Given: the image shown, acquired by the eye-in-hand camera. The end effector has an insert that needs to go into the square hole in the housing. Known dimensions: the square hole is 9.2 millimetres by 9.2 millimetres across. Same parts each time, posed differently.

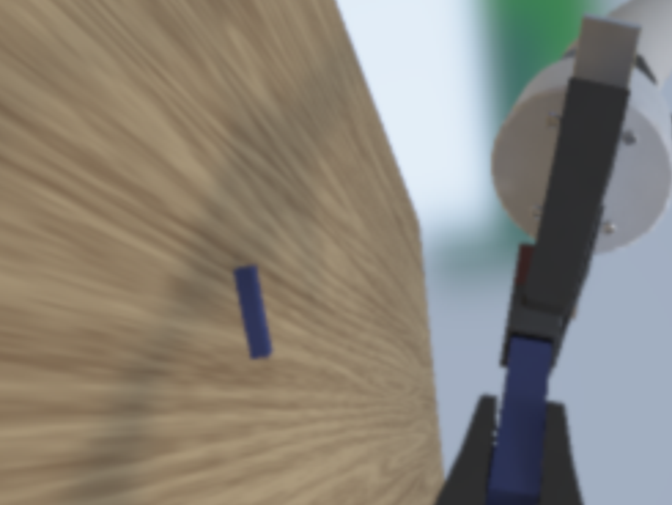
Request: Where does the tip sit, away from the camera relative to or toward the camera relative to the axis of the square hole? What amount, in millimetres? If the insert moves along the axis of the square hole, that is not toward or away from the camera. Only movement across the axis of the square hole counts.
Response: away, 0.1 mm

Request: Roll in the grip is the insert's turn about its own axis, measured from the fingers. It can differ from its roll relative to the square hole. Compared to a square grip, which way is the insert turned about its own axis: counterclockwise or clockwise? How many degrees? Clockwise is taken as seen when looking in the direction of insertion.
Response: clockwise, 5°

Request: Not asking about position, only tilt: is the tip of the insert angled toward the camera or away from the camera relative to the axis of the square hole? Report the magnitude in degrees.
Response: 0°

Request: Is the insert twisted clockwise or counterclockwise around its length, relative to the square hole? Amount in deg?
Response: 0°

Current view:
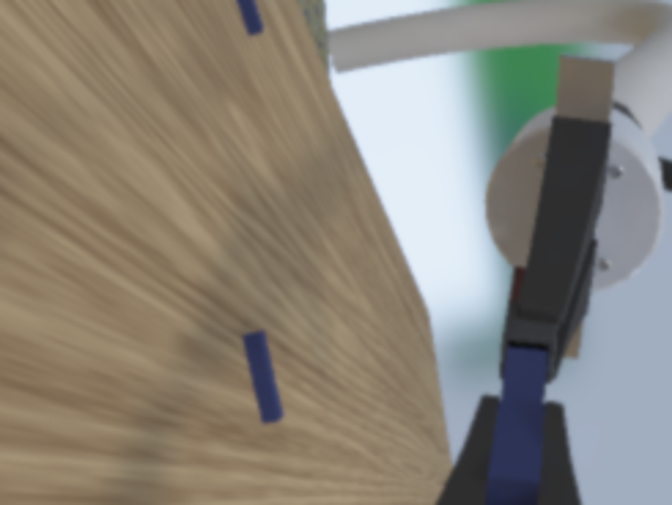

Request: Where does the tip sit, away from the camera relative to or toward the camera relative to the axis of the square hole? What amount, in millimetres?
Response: away, 0.1 mm

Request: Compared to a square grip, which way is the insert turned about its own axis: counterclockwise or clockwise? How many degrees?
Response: 0°

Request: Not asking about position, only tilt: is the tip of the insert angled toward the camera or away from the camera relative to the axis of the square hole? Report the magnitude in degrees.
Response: 0°

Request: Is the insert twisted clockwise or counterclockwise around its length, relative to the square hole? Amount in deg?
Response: 0°

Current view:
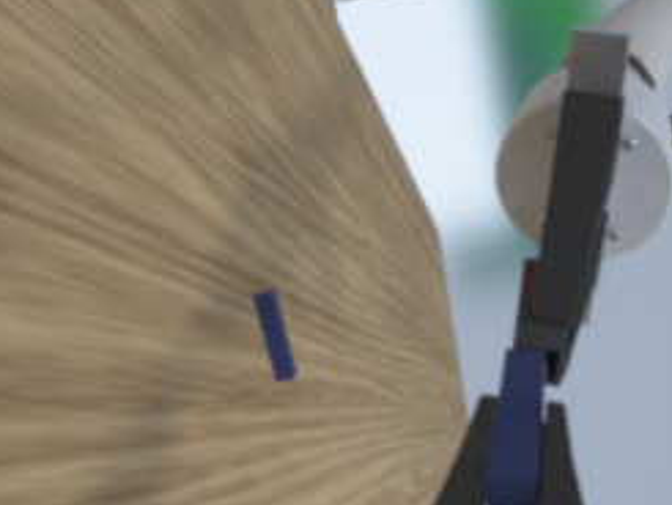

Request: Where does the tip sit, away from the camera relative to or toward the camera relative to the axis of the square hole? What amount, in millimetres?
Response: toward, 3.3 mm

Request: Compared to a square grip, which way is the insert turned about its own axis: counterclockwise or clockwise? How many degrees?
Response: counterclockwise, 5°

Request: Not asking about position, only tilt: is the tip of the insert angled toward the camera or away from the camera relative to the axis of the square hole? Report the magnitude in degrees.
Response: away, 8°

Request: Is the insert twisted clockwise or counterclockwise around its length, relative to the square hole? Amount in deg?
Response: counterclockwise, 5°

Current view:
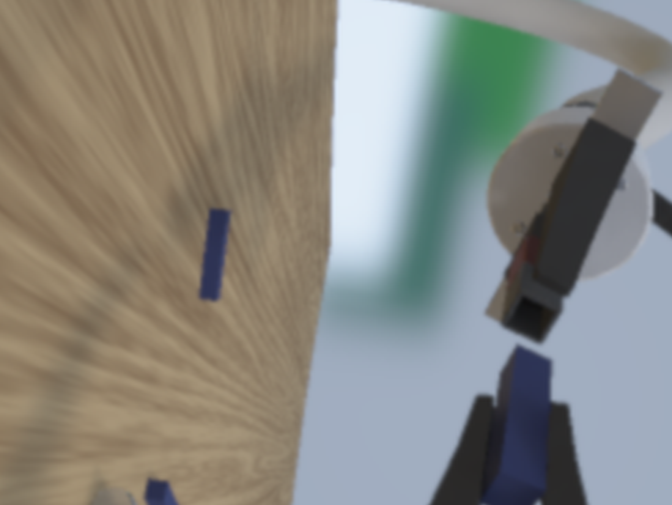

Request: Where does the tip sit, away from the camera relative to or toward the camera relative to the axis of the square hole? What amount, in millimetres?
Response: toward, 0.1 mm

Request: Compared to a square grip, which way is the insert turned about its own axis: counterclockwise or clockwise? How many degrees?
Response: clockwise, 22°

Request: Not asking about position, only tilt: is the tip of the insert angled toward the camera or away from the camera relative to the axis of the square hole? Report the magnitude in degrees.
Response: 0°

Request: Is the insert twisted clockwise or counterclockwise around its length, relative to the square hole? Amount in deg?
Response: 0°

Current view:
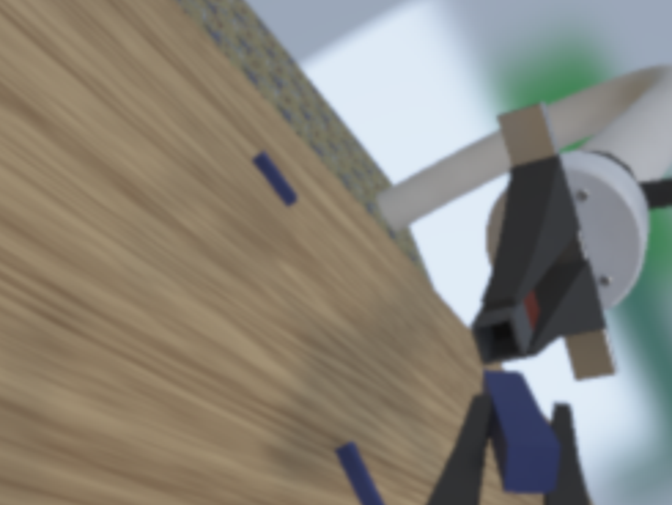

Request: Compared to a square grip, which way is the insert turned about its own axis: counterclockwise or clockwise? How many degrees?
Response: 0°

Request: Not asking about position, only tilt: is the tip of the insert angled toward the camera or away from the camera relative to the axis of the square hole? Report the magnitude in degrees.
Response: away, 11°

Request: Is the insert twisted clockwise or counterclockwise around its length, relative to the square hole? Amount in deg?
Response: clockwise, 22°
